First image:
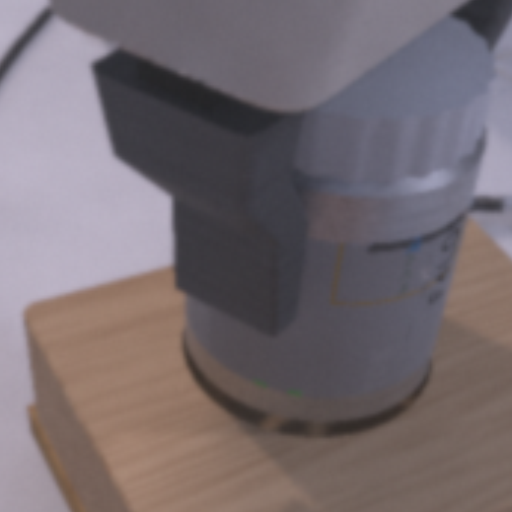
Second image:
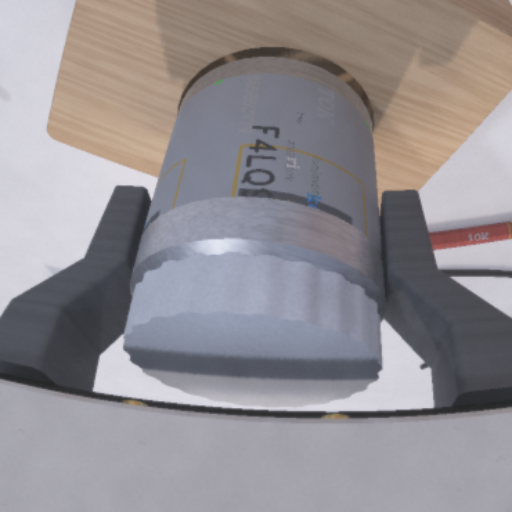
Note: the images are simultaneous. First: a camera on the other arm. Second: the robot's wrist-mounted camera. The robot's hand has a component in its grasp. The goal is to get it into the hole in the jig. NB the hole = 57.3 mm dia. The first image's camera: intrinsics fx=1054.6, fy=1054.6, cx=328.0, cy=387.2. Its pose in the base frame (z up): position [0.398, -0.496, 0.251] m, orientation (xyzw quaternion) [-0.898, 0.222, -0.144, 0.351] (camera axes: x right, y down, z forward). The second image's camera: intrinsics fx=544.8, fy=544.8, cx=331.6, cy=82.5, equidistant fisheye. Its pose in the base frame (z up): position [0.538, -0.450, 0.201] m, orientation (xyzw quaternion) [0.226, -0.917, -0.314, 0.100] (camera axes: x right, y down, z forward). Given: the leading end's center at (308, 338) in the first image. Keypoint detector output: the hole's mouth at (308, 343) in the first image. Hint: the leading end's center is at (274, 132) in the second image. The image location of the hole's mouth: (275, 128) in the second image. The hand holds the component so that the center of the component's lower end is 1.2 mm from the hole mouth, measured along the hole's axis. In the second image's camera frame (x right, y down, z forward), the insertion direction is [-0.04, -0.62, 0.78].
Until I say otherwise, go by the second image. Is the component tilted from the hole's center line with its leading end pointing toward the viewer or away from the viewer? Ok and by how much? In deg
0°

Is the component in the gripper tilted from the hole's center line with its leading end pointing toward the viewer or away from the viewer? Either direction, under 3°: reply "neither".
neither

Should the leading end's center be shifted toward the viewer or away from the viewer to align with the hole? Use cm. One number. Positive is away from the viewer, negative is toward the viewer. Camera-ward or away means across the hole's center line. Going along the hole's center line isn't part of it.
-0.02

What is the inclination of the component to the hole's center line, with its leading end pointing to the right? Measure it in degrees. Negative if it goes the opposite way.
+2

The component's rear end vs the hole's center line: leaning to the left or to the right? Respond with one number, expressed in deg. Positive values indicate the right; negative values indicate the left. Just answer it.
-2
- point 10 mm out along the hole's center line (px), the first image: (312, 310)
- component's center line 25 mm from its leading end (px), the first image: (321, 249)
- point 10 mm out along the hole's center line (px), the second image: (273, 153)
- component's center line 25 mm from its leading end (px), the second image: (267, 199)
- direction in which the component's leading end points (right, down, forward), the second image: [0.00, -0.62, 0.78]
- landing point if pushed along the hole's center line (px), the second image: (274, 129)
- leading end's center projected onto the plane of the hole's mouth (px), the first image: (308, 342)
